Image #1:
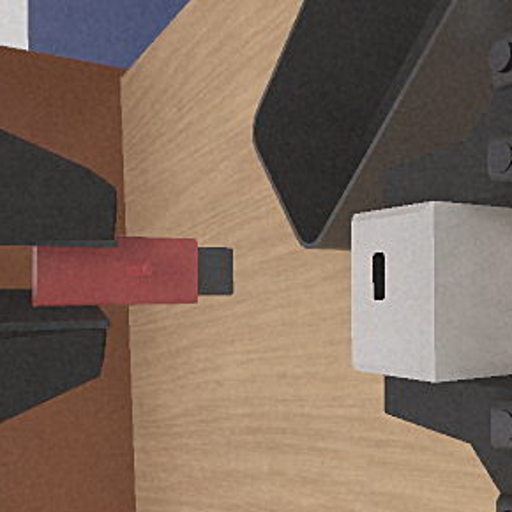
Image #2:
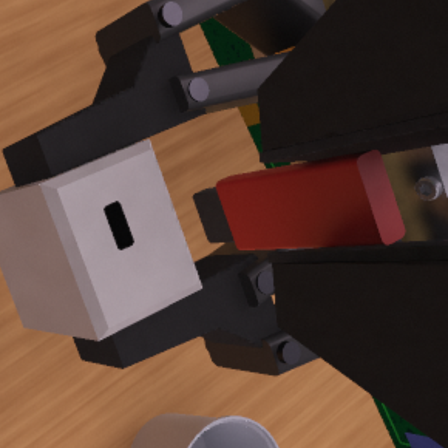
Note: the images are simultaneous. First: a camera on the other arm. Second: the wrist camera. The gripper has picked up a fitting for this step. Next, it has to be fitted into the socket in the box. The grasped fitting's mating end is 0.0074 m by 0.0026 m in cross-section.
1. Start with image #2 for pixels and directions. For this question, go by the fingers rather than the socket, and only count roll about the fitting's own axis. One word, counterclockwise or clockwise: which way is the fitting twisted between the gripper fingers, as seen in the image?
counterclockwise
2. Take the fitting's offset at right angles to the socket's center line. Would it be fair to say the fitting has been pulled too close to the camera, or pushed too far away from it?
pulled
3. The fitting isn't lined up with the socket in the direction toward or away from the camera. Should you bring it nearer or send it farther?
Farther
